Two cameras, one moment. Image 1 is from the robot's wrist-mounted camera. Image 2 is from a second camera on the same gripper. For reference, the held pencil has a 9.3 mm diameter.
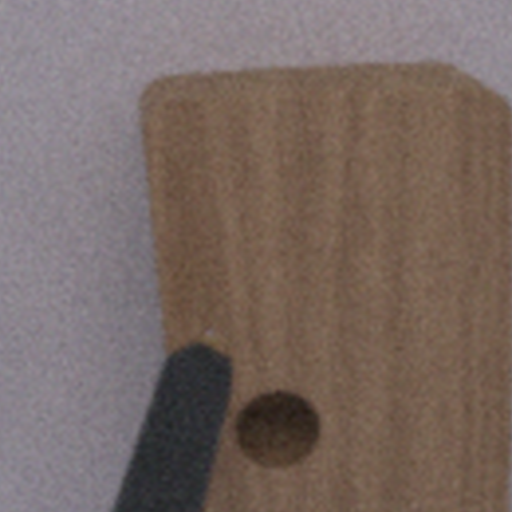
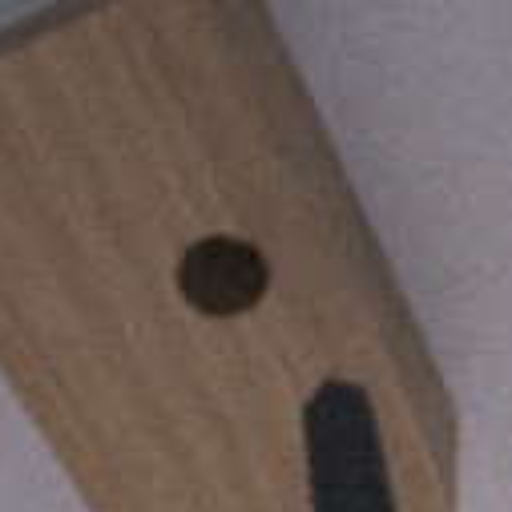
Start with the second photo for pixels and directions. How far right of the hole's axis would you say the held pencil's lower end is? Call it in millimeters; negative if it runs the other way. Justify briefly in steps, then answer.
Leading end at [332, 370], hole at [222, 276]
Gap along the axis ≈ 4.3 mm
Pushed straight in, it lands at [335, 356]
Its miss has a component of 130.1 px right
Scale that way ≈ 7.73 px/mm
Offset = 130.1 / 7.73 = 16.8 mm
Answer: 16.8
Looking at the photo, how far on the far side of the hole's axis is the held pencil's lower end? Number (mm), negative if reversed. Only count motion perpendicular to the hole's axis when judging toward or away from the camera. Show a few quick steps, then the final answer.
The second photo: leading end at [332, 370], hole at [222, 276]
The first photo: leading end at [210, 334], hole at [278, 429]
Let g be the gap along the axis, d the offset away from the second photo's camera, and s the offset to the right in the second photo
s ≈ 16.8 mm
In the second photo it looks 7.4 mm out along the axis: 0.42 g + 0.9 d - 0.09 s = 7.4
In the first photo it looks -14.8 mm out along the axis: 0.38 g - 0.61 d - 0.7 s = -14.8
Solving: g = 4.5 mm, d = 7.8 mm
Answer: 7.8
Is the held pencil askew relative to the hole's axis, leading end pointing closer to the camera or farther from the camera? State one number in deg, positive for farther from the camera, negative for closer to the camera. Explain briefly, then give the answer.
Leading end at [332, 370]
30 mm back along its center line: [347, 465]
If it were straight, that would be at [310, 488]
The difference has a component of 29.0 px closer to the camera
At about 7.51 px/mm, that's 29.0 / 7.51 = 3.9 mm
Its back end leans asin(3.9 / 30) = 7° that way, so its leading end points farther from the camera
Answer: 7
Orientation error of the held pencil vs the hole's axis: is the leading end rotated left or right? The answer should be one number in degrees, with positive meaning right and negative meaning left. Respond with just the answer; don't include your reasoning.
-6
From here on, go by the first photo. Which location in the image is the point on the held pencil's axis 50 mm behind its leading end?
[162, 500]
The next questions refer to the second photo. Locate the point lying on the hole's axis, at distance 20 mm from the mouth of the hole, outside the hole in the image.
[198, 343]
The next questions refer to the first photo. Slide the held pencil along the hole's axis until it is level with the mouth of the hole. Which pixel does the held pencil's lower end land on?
[208, 324]
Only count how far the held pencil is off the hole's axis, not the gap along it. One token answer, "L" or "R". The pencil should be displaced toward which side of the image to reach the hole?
R
